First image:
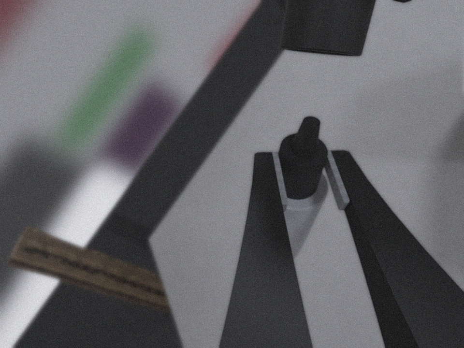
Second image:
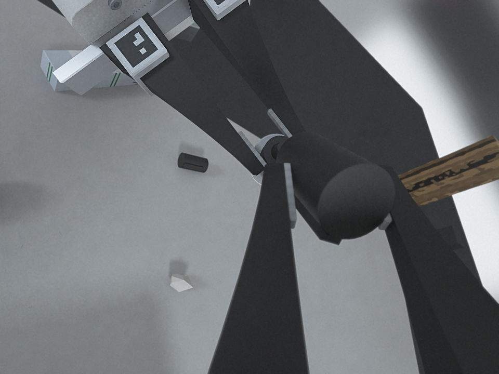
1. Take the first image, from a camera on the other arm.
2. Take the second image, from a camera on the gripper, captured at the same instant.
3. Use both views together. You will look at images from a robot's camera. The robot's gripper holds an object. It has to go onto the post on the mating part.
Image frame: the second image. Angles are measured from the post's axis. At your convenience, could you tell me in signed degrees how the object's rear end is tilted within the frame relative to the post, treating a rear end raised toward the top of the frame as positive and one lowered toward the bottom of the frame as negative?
-25°

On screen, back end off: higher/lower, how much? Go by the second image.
Lower, 25°

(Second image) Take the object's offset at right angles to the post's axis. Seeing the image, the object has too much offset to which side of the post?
The right

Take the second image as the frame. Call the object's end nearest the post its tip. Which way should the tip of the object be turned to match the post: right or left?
Right

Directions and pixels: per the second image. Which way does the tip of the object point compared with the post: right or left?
Left

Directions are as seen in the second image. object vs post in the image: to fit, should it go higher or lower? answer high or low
high
